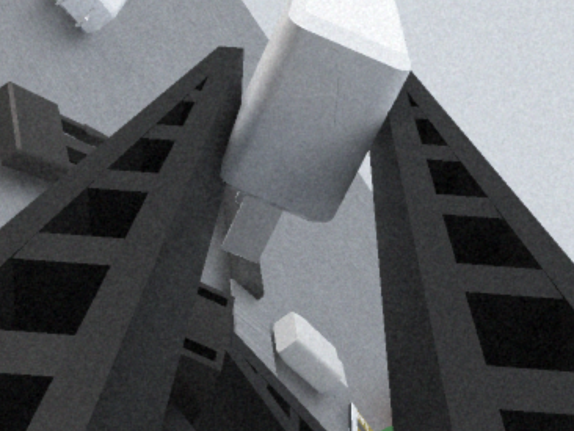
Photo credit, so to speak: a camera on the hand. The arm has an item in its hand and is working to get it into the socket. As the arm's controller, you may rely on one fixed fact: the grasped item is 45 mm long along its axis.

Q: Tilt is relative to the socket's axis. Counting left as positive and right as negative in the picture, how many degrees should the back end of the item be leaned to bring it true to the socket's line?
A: -2°
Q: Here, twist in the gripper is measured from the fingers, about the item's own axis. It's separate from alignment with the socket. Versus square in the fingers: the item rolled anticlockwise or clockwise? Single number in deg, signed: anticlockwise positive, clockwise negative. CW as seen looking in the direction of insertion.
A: -1
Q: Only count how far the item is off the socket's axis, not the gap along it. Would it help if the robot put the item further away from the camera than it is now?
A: No
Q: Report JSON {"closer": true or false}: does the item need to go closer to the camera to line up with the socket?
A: {"closer": true}
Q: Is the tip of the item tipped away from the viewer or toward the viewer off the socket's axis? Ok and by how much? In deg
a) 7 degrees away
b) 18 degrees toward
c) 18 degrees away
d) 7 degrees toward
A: a
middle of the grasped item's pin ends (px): (245, 229)
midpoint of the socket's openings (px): (202, 319)
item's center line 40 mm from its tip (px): (341, 29)
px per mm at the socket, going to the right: 6.0
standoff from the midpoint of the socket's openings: 15.0 mm
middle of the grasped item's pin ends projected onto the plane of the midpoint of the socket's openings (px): (207, 301)
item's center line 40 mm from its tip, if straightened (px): (351, 25)
